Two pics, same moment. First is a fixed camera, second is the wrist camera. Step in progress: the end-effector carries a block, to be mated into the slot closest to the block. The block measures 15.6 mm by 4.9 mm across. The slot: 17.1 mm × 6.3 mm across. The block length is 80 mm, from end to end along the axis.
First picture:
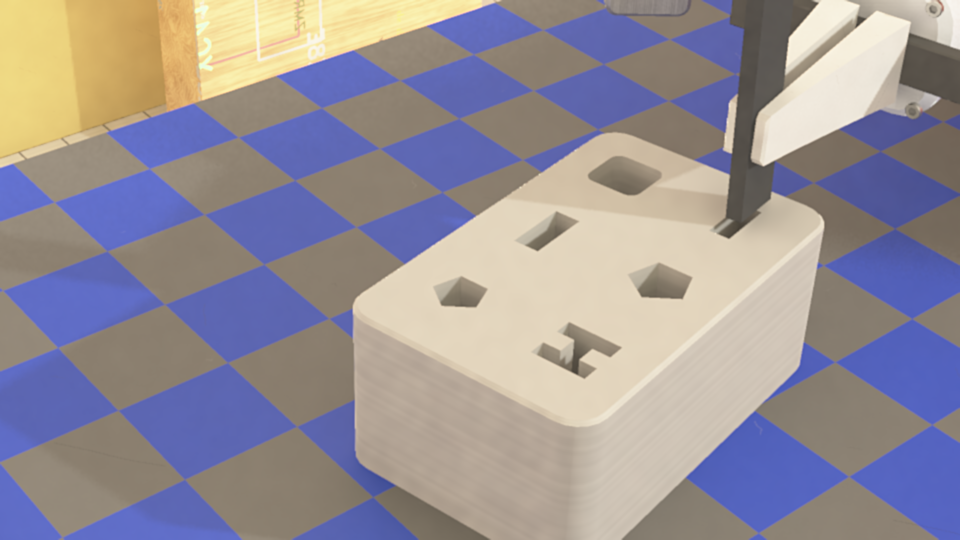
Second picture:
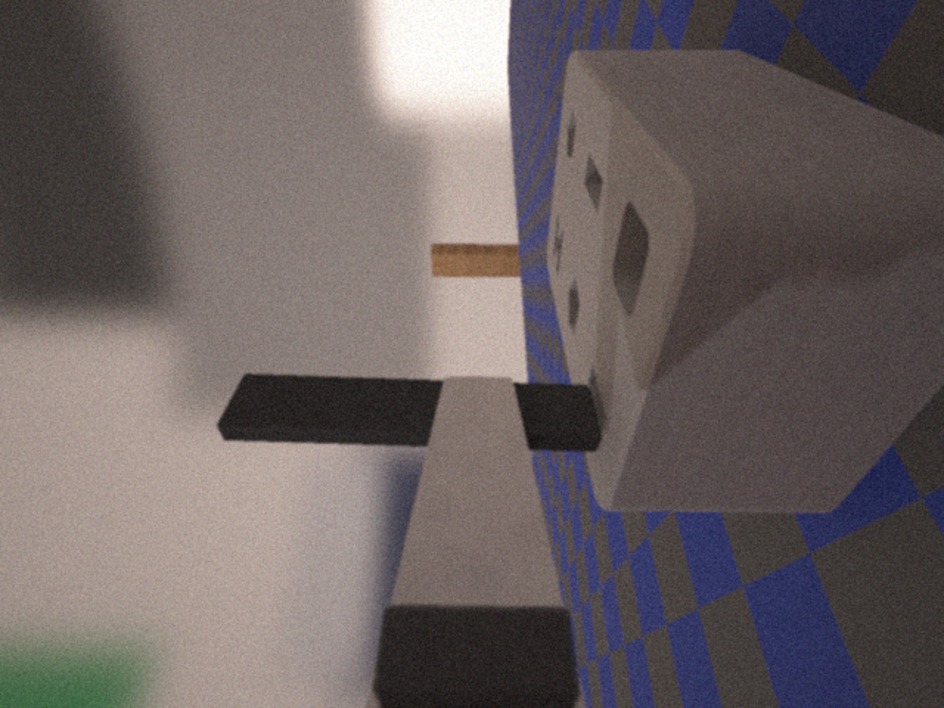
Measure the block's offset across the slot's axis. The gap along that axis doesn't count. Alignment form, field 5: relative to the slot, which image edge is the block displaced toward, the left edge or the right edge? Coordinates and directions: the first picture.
Right edge
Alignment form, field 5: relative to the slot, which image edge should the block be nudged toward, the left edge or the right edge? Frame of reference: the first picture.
Left edge
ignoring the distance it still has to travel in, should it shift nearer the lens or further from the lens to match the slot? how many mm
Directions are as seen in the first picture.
nearer the lens, 4.4 mm
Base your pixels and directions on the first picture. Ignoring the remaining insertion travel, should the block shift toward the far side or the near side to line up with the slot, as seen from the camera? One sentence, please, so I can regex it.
It should shift toward the near side.
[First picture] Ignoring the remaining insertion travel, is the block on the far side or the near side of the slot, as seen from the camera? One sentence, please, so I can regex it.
It is on the far side.
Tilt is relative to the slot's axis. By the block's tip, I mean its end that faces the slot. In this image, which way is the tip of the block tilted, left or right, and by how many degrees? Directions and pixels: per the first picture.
Right, 2 degrees
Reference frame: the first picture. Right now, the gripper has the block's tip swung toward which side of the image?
Right
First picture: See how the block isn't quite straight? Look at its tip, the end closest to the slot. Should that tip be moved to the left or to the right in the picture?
Left
